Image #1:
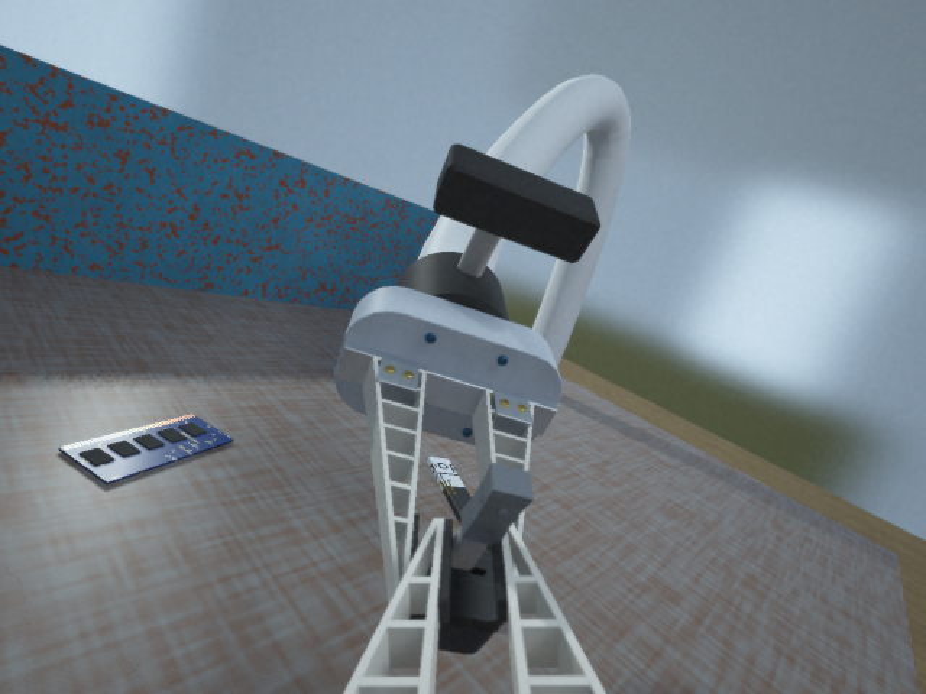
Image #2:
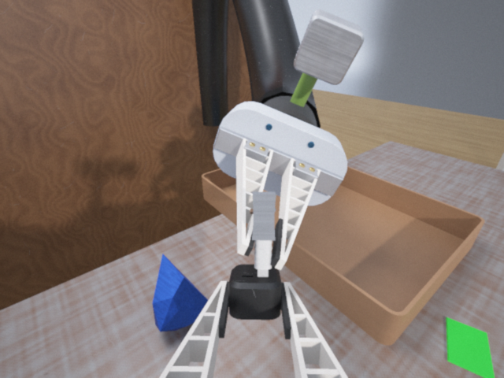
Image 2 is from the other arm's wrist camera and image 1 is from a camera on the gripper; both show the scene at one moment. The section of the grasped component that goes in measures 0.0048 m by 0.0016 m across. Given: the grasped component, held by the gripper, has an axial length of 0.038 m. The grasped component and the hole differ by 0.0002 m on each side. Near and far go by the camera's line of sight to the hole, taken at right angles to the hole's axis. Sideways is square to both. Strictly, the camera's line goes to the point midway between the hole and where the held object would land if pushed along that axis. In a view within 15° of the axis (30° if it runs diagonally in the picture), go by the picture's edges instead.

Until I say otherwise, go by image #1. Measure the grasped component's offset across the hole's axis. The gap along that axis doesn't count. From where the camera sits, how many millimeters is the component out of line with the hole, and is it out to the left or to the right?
6.1 mm, to the left
